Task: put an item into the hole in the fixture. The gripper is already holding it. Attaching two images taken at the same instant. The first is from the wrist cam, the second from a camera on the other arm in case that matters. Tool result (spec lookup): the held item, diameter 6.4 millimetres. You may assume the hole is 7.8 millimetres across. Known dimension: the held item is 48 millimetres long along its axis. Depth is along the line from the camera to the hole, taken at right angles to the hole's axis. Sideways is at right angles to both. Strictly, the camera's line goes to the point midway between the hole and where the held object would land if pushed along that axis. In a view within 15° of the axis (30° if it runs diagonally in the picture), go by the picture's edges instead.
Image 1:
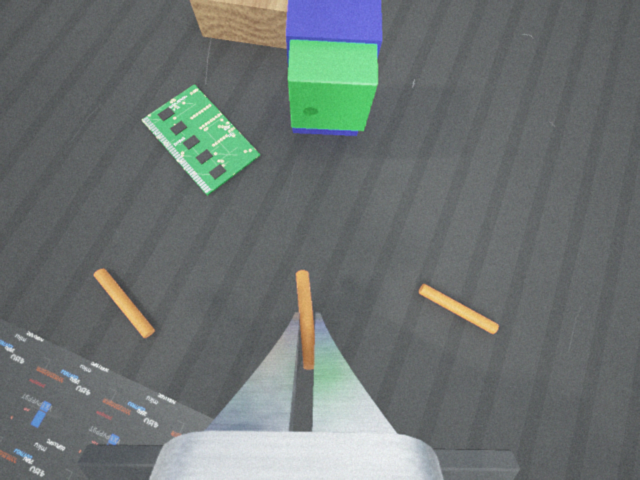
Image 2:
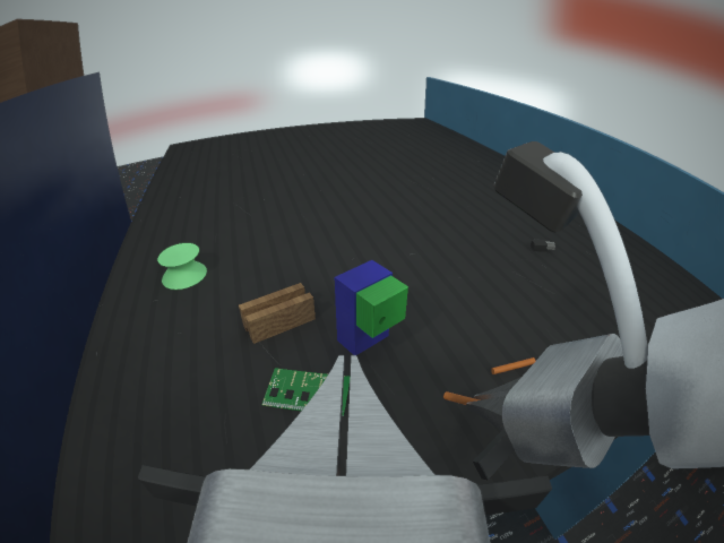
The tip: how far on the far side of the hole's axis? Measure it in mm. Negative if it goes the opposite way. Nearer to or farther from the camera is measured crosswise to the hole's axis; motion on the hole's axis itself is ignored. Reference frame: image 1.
26.5

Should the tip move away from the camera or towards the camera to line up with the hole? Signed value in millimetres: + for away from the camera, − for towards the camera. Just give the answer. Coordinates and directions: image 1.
-26.5

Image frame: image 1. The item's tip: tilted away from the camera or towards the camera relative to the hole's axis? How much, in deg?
Away, 24°

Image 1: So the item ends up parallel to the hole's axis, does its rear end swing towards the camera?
No

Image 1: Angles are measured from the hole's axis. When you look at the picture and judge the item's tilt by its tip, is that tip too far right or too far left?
The tip is too far left.

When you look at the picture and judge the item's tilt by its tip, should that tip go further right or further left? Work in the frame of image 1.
The tip should go further right.

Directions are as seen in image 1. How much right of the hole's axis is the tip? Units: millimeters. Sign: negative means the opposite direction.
-1.3

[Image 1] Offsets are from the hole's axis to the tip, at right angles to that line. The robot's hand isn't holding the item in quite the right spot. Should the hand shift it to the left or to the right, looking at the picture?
It should shift it to the right.
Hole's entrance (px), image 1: x=310, y=112
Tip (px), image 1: x=302, y=273
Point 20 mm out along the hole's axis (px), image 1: x=309, y=147
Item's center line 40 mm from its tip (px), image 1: x=309, y=349
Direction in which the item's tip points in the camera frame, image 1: [-0.11, -0.79, 0.61]
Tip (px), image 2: x=445, y=395
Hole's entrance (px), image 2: x=382, y=320
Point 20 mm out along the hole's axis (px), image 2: x=398, y=332
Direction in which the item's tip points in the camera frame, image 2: [-0.68, -0.03, 0.73]
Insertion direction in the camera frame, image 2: [-0.65, -0.43, 0.63]
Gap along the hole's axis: 78.8 mm
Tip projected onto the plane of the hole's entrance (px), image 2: x=379, y=343
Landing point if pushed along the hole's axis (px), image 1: x=307, y=140
